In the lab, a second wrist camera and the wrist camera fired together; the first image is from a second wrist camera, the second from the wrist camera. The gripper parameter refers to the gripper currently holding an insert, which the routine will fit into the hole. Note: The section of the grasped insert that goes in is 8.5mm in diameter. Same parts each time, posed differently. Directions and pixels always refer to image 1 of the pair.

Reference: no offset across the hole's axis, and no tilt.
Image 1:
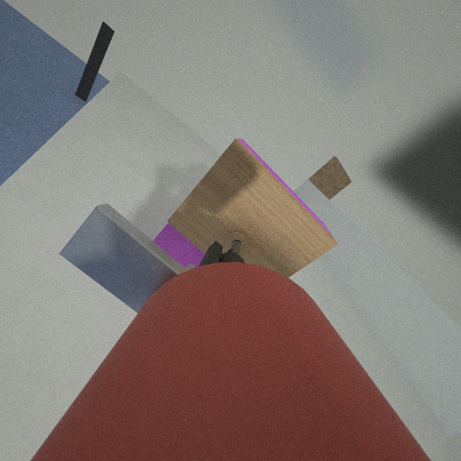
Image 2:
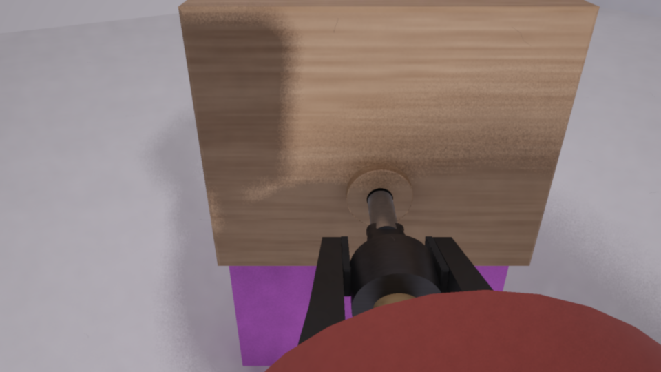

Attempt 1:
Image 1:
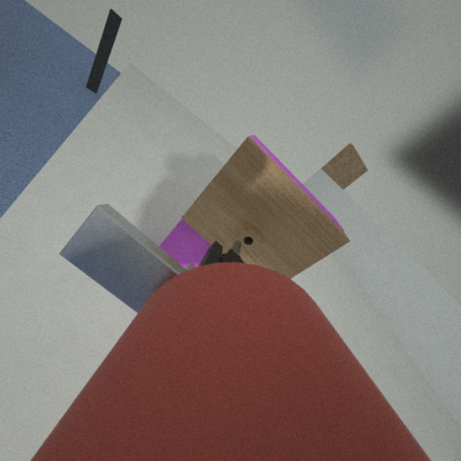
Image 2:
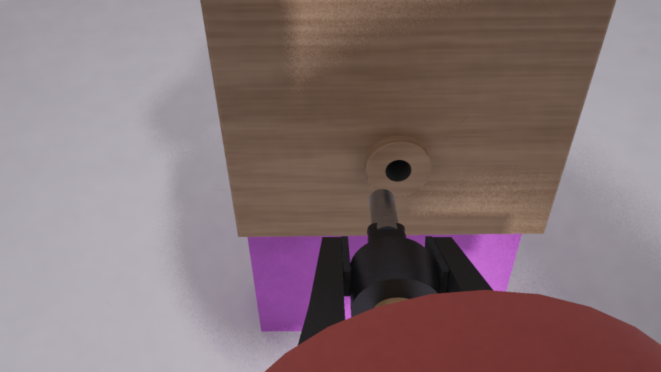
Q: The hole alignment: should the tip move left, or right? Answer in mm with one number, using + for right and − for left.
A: +8.2
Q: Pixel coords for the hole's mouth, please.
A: (248, 240)
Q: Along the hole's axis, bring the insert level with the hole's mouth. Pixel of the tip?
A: (239, 240)

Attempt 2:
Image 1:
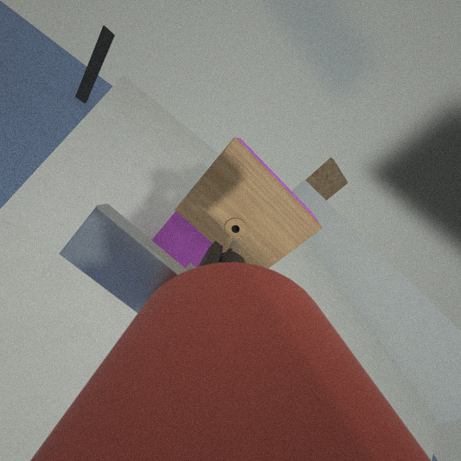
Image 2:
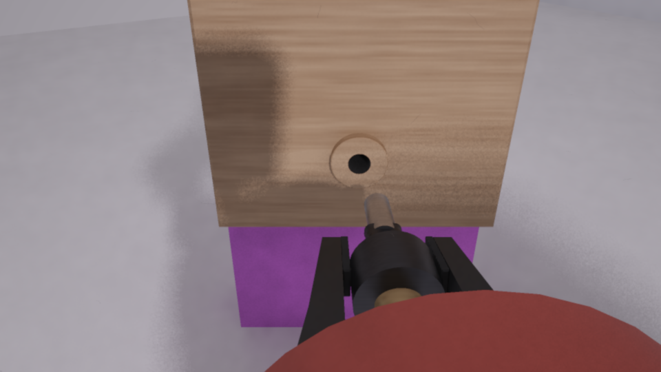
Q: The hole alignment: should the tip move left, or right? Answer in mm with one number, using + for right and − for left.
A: -4.0
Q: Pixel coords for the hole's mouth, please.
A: (235, 229)
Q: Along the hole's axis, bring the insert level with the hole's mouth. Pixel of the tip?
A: (238, 231)
